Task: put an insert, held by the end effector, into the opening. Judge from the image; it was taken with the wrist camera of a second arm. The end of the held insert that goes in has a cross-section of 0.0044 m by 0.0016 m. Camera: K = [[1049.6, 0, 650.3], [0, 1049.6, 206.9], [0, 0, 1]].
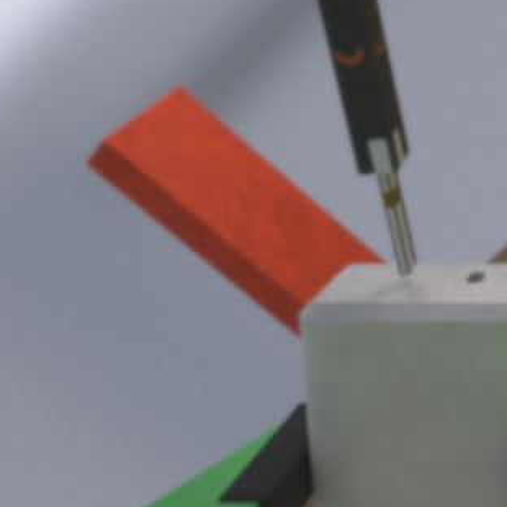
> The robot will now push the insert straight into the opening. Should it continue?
No. Tilt the insert's tail end 8.0° to the right and 11.1° further from the camera, pivoting on its tip. Move the insert 9 mm to the right. Then push it straight in.
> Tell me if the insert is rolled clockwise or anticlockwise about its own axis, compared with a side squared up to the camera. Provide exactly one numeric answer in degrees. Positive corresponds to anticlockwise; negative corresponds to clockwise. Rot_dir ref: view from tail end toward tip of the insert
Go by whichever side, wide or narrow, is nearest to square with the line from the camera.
-18.2
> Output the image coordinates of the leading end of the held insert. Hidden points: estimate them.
(408, 268)
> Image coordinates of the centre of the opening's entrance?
(476, 277)
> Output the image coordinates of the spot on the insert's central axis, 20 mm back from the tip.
(375, 124)
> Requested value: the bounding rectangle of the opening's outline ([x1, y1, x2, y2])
[465, 272, 485, 283]
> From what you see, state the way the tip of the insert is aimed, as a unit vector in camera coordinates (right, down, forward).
[0.10, 0.90, 0.43]
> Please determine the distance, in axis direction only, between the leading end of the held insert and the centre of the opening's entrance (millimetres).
2
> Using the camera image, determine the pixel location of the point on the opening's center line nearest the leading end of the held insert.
(475, 264)
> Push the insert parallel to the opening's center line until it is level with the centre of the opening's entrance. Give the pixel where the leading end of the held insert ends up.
(409, 281)
